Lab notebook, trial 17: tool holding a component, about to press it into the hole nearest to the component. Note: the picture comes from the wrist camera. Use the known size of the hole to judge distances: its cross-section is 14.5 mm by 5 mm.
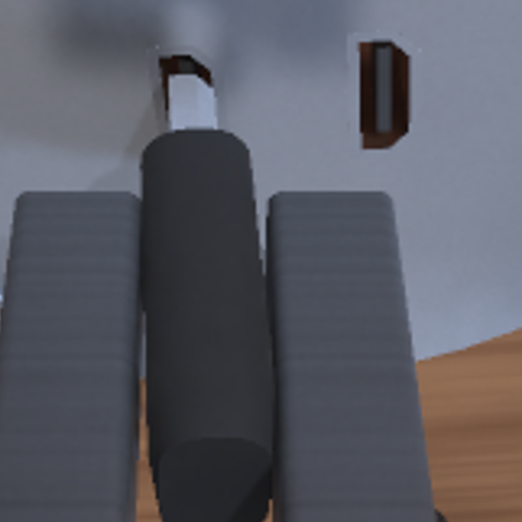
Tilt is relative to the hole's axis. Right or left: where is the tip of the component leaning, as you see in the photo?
left
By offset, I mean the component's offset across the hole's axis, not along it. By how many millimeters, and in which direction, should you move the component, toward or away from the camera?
0.9 mm toward the camera
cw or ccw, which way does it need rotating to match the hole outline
ccw
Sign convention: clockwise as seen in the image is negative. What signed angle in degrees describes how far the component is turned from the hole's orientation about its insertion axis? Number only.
-5
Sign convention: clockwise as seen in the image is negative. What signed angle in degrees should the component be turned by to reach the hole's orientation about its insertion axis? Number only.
5
